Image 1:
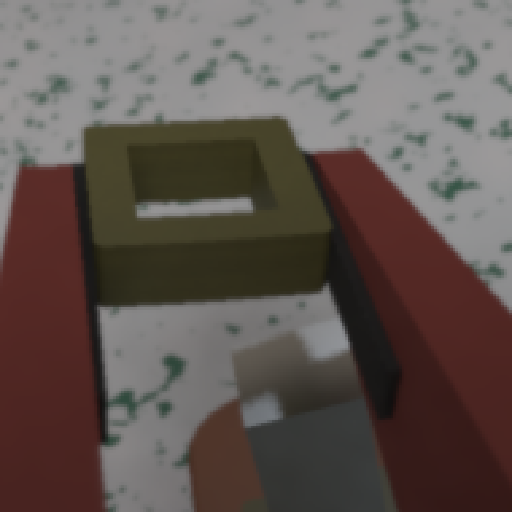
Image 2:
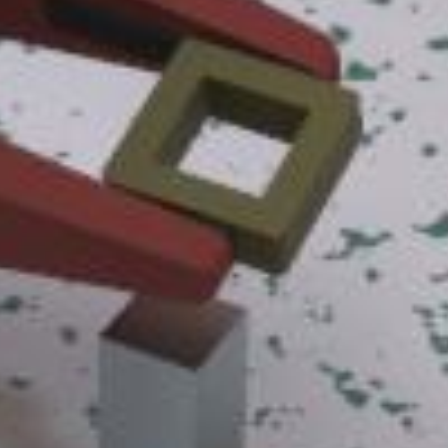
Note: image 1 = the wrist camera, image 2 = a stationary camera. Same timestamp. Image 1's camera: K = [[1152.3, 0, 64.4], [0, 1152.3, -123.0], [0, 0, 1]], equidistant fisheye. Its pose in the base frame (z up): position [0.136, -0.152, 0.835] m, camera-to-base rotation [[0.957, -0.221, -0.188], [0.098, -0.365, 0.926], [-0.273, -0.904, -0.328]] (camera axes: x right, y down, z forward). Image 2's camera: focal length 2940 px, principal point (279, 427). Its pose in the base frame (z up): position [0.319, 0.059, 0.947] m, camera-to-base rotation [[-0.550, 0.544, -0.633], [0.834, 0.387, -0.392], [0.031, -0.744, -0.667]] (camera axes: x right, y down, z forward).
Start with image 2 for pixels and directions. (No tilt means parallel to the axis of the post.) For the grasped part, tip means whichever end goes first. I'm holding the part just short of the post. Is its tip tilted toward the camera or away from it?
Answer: Away from the camera.
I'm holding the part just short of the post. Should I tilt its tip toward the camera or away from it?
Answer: Toward the camera.
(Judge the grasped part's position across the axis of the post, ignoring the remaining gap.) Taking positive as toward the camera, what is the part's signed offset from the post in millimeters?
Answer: -3.3 mm
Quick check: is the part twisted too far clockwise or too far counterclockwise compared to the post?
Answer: counterclockwise
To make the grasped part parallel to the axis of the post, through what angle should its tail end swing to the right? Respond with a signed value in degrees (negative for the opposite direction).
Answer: +5
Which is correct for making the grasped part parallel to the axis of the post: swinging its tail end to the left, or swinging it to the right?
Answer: Right
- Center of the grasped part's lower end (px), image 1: (196, 237)
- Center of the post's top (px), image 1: (294, 370)
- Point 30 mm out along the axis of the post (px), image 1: (233, 121)
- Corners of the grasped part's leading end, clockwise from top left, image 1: (82, 184), (281, 174), (327, 295), (94, 310)
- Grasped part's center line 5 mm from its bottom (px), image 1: (198, 191)
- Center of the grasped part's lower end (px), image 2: (236, 177)
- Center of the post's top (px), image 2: (173, 322)
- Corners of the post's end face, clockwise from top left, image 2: (151, 274), (248, 308), (196, 372), (97, 336)
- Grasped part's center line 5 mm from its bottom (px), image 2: (232, 145)
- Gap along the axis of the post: 16.2 mm
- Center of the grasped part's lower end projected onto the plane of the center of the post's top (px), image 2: (232, 303)
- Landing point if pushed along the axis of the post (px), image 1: (231, 358)
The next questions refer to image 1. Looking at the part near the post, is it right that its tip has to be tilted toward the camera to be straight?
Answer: No
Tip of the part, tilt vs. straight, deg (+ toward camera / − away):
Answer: 2°
